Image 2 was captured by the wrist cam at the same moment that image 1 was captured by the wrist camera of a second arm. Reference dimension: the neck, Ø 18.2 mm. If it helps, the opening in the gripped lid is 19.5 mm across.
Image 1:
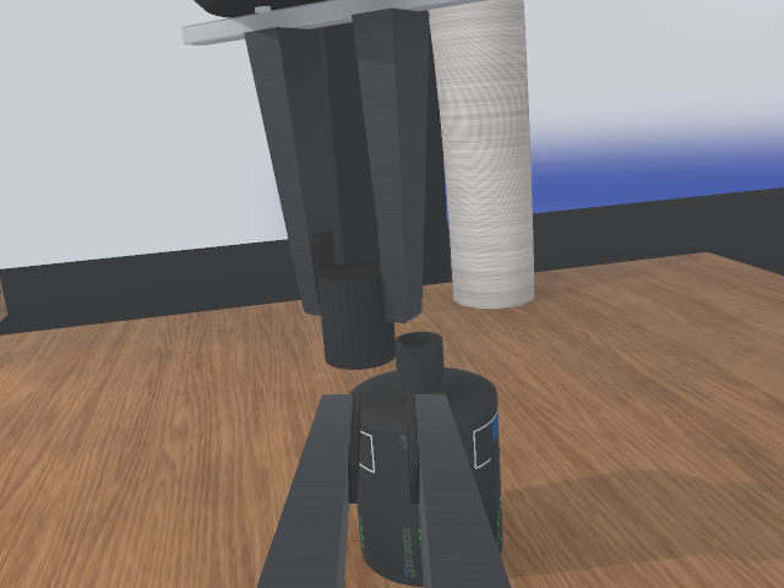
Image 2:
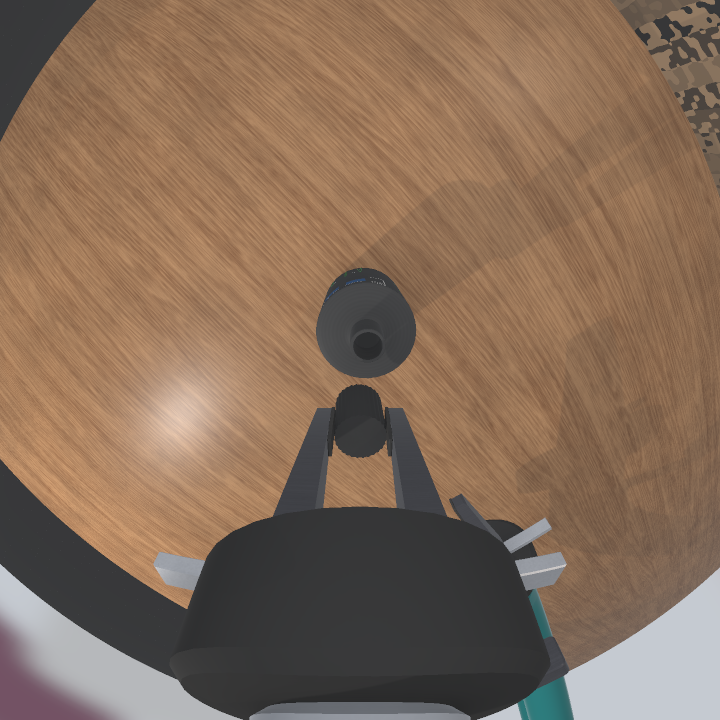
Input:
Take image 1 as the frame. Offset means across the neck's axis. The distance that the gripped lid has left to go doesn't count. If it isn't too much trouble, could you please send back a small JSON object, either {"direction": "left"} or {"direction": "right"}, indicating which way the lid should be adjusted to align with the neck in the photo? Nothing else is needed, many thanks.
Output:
{"direction": "right"}
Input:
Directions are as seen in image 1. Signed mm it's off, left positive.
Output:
21.0 mm
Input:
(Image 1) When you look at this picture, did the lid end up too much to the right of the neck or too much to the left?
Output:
left
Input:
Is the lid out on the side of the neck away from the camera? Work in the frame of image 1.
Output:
No
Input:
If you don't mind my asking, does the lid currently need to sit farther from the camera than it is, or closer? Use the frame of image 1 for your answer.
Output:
farther
